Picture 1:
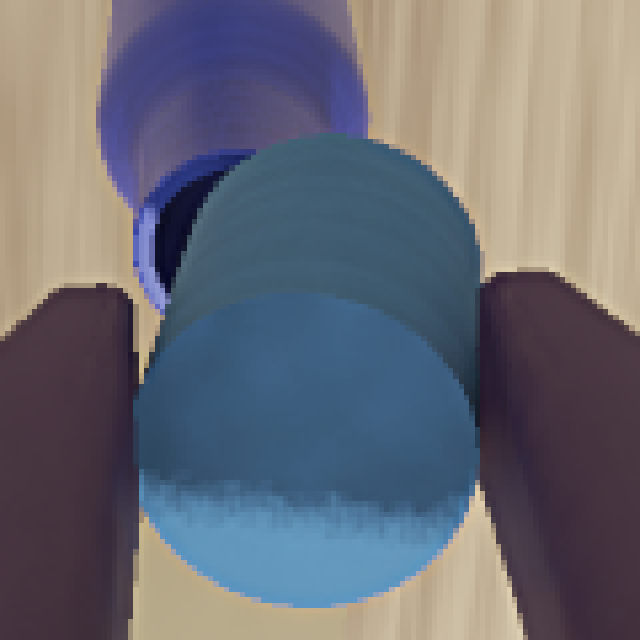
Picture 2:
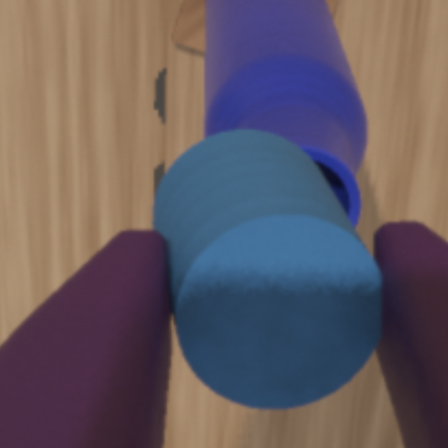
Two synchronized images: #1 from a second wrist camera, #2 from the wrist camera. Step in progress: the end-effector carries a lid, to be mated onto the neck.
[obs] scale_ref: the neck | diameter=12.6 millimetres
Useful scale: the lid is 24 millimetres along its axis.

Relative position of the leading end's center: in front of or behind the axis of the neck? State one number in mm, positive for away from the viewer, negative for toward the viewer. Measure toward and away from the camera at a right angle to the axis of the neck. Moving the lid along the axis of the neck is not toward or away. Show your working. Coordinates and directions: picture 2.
Picture 2: leading end at (241, 215), neck at (298, 207)
Picture 1: leading end at (334, 272), neck at (237, 249)
Let g be the gap along the axis, d the offset away from picture 2's camera, and s the offset to the right in picture 2
s ≈ -5.6 mm
In picture 2 it looks -0.1 mm out along the axis: 0.35 g + 0.93 d + 0.05 s = -0.1
In picture 1 it looks 1.5 mm out along the axis: 0.37 g - 0.93 d + 0.08 s = 1.5
Solving: g = 3.0 mm, d = -0.9 mm
Final answer: -0.9

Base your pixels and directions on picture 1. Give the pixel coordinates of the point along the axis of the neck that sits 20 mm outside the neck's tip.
(242, 391)

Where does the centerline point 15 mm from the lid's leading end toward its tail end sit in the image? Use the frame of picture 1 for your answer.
(315, 380)

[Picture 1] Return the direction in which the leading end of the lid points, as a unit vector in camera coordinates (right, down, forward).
[0.07, -0.42, 0.90]

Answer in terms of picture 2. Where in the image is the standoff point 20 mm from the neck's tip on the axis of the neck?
(311, 288)

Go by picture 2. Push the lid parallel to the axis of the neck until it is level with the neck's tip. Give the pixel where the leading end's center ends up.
(240, 204)

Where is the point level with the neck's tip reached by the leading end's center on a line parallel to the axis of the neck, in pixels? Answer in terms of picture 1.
(332, 253)

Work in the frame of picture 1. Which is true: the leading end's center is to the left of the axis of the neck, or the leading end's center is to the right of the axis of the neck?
right

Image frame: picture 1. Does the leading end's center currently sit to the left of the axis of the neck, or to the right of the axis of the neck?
right
